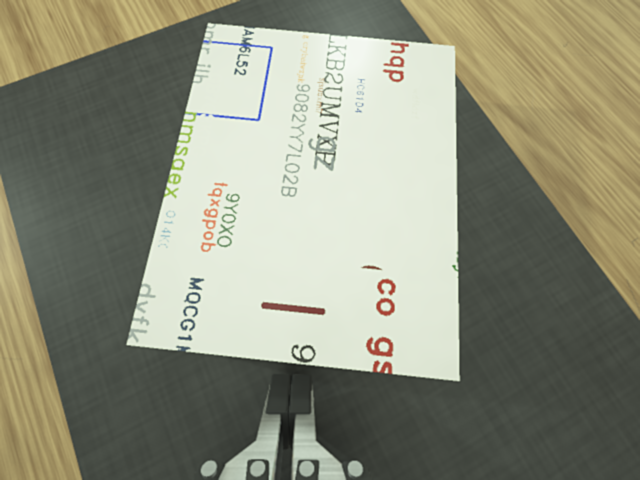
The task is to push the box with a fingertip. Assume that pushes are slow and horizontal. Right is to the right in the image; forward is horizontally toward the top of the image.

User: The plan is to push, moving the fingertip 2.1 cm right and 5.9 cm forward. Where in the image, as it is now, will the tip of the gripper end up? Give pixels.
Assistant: (337, 260)

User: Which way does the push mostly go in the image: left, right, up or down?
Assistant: up

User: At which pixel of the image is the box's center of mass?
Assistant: (314, 191)

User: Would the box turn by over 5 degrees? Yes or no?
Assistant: Yes
